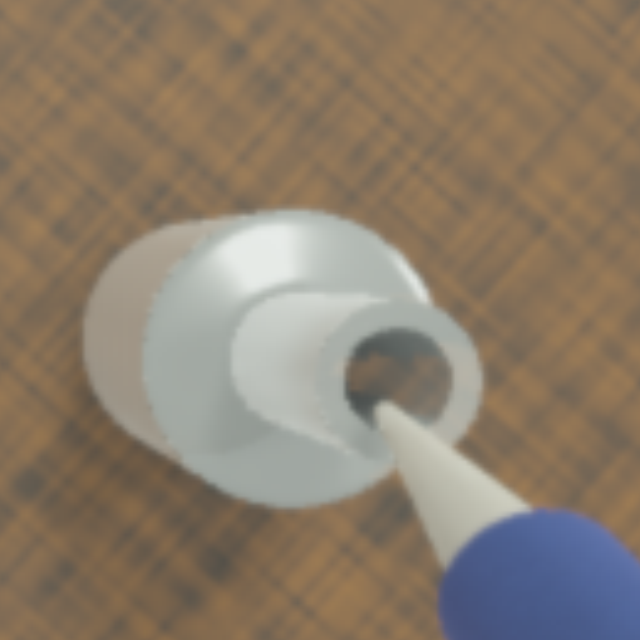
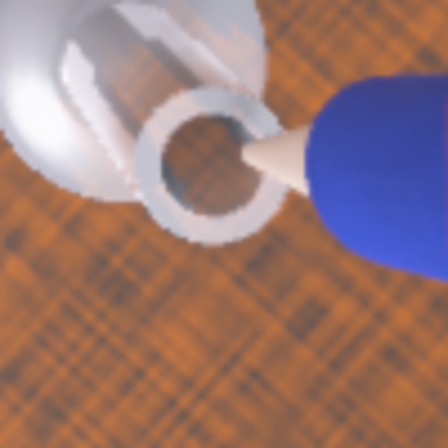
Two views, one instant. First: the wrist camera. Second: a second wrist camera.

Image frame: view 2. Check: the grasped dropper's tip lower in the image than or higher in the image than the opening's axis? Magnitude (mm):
higher, 3.1 mm
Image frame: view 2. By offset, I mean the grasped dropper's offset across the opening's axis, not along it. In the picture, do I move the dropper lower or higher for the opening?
Move it lower in the picture.
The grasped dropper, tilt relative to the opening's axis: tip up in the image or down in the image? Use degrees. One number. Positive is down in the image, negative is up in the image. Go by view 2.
15
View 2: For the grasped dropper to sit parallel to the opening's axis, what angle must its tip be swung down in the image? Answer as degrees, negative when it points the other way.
-15
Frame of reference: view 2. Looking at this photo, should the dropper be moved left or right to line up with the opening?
It should be moved left.
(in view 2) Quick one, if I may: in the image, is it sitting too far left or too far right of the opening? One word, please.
right
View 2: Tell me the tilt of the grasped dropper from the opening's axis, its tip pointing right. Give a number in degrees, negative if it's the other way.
0
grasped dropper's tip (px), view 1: [384, 412]
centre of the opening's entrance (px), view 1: [398, 381]
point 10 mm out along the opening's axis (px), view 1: [424, 387]
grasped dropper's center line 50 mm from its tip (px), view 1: [542, 607]
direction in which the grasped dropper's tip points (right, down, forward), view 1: [0.02, -0.26, 0.97]
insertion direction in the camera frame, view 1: [0.02, 0.00, 1.00]
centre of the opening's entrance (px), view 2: [212, 165]
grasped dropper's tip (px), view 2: [250, 153]
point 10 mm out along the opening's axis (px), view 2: [234, 191]
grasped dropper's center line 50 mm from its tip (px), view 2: [403, 170]
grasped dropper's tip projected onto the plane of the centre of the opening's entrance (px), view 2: [238, 139]
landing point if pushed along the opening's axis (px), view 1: [371, 408]
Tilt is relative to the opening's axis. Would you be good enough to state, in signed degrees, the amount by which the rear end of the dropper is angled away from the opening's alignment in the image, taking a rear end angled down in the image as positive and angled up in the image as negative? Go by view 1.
+14°
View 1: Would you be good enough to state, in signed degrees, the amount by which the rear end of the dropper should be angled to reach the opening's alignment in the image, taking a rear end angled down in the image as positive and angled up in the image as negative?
-14°
